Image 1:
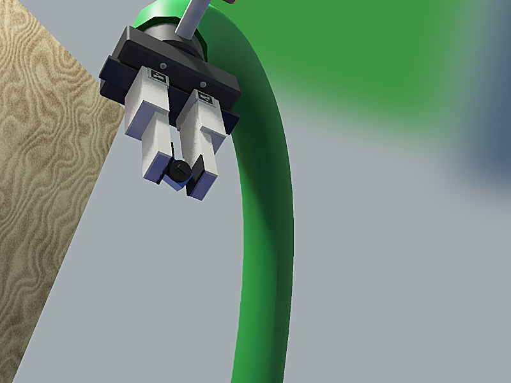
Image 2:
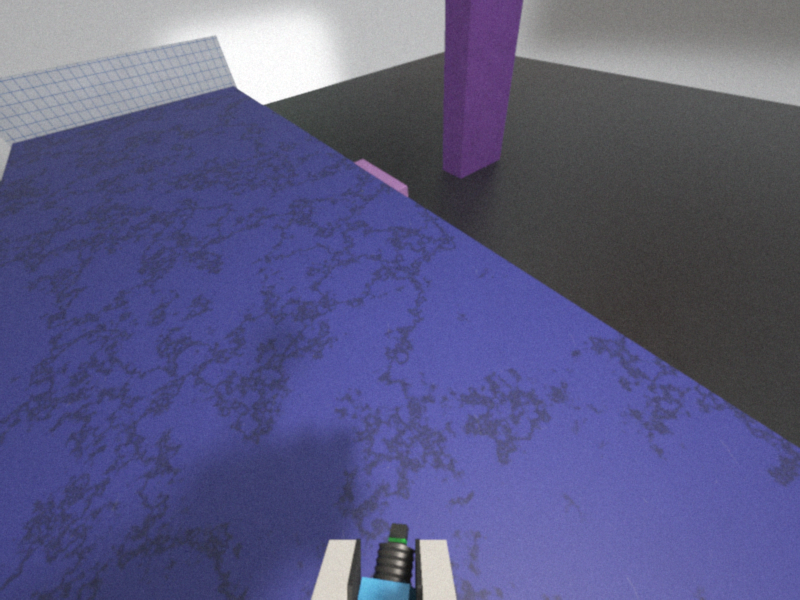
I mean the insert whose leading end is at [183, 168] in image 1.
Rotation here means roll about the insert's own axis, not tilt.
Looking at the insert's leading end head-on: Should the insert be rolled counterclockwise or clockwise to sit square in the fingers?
counterclockwise
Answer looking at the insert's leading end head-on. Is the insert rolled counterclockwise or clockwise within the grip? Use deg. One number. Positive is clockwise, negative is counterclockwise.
19
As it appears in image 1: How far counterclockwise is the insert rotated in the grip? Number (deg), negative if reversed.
-19
